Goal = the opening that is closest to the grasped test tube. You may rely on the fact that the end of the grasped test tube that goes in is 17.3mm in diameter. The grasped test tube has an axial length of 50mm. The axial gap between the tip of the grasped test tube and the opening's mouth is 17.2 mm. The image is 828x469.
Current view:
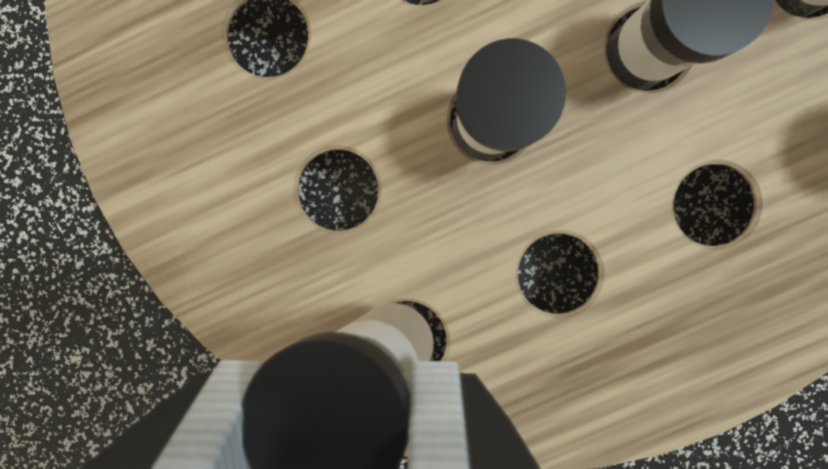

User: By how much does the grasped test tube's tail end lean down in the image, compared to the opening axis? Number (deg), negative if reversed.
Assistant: -4
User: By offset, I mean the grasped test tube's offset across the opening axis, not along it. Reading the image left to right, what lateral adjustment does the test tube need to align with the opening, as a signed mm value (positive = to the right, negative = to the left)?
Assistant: +2.0 mm
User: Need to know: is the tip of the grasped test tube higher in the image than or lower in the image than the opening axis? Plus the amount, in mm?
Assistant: higher, 4.5 mm
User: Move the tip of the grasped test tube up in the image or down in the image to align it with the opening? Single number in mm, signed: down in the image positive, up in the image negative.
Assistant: 4.5
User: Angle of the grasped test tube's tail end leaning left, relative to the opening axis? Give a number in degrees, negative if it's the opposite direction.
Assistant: 7
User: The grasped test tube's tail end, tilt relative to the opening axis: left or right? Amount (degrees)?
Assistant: left, 7°
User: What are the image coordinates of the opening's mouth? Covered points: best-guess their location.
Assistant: (406, 341)
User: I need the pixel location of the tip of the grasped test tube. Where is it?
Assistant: (394, 342)
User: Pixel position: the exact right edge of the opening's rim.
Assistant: (446, 342)
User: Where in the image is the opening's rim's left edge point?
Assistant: (366, 341)
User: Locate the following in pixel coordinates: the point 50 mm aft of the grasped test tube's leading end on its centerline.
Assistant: (322, 426)
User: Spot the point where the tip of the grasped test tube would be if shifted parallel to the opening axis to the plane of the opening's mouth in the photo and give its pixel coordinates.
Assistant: (398, 324)
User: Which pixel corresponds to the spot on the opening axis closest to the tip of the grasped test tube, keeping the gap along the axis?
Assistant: (403, 362)
